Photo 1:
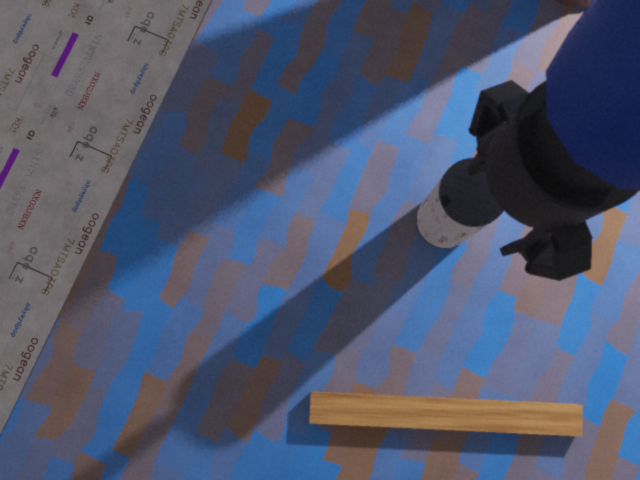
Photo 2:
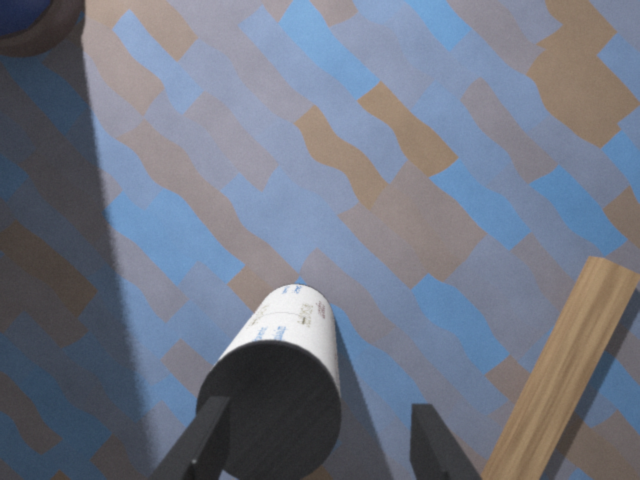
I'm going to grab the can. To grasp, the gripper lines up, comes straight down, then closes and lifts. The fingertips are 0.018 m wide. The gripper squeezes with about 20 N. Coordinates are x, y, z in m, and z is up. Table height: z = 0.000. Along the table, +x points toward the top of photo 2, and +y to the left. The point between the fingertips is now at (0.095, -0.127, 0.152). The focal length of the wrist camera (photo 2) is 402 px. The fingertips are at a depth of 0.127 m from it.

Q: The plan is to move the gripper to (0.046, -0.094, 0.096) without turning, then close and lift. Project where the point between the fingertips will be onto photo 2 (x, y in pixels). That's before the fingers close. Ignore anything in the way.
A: (250, 469)

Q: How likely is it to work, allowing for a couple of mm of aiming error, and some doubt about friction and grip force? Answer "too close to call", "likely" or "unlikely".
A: unlikely
